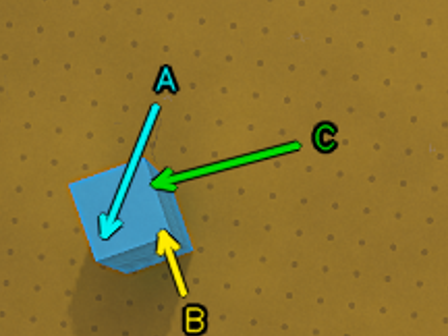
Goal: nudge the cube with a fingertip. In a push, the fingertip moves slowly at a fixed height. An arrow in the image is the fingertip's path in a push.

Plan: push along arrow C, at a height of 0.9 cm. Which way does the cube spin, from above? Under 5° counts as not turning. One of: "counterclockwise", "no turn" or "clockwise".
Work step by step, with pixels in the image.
The push goes from [297, 145] to [155, 184].
In the image, it goes mostly left.
The center of mass is at [135, 219]. Projected to the push's height, it's at [139, 222].
The push's line passes above the center of mass.
Pushing left, above the center of mass, turns it counterclockwise.
Answer: counterclockwise
